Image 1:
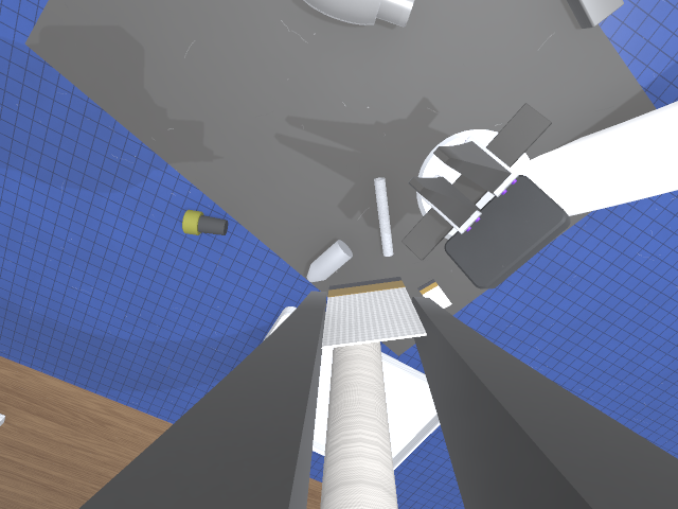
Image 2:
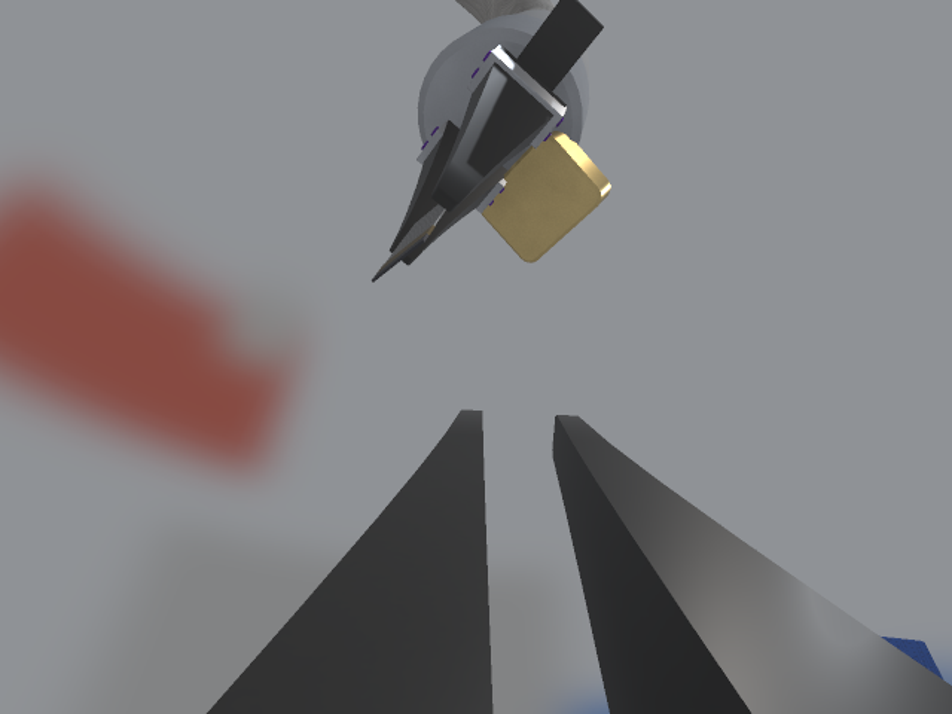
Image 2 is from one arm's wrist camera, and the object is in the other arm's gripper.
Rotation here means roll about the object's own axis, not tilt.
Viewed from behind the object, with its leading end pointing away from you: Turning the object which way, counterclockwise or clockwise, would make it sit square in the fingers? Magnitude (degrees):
Clockwise, 11°
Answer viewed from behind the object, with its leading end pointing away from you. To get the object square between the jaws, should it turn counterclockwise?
No
